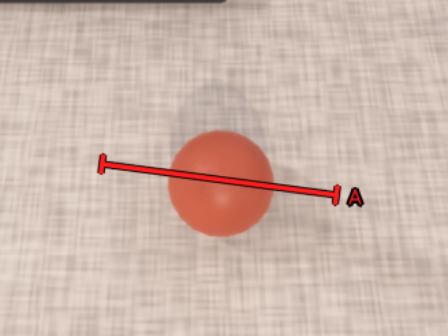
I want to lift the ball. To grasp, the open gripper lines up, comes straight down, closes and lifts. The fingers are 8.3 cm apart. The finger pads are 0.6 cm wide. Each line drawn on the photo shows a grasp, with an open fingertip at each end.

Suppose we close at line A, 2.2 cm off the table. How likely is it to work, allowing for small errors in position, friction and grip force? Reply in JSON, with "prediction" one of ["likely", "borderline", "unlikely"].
{"prediction": "likely"}
